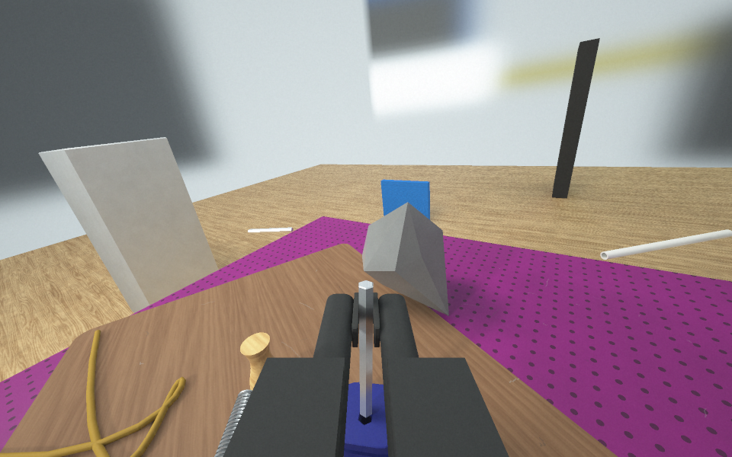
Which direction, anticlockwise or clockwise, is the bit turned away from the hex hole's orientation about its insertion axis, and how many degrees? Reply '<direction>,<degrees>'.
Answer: anticlockwise,11
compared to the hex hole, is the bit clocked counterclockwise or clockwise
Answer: counterclockwise
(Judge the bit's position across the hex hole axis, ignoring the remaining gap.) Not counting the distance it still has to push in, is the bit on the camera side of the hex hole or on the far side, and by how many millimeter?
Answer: On the far side, 1.6 mm.
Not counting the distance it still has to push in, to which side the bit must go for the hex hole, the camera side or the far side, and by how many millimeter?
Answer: To the camera side, 1.6 mm.
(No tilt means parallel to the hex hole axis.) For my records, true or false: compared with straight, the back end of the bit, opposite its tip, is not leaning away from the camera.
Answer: False
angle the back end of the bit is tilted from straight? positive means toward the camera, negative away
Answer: -3°
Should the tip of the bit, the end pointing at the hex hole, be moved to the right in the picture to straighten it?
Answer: Yes
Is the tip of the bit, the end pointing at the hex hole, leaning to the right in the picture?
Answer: No
